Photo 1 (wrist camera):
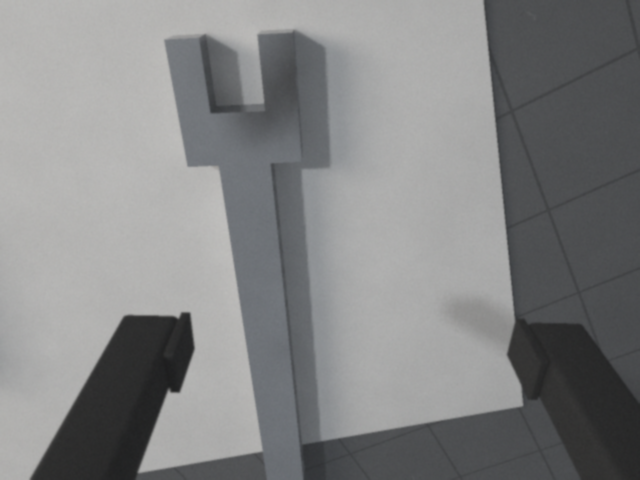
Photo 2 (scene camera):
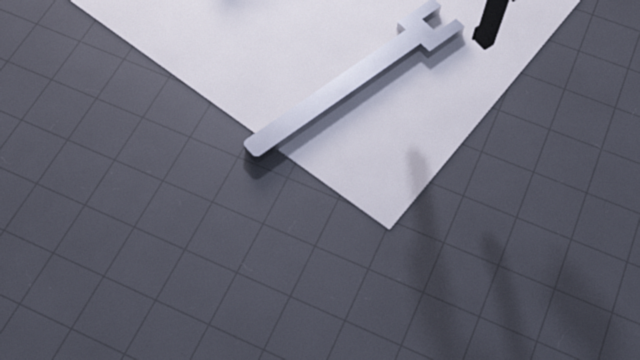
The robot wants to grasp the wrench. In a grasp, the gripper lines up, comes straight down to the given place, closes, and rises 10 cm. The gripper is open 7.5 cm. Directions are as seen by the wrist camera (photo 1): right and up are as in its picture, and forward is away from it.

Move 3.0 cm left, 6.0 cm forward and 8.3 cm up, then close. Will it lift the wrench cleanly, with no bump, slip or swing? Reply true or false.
false

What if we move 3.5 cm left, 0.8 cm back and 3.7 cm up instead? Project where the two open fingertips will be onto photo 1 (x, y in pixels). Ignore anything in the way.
(27, 168) and (366, 175)

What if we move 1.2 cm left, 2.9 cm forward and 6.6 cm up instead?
(176, 87) and (432, 92)

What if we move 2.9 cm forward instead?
(218, 312) and (473, 317)

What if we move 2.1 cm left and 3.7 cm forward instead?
(155, 308) and (398, 313)
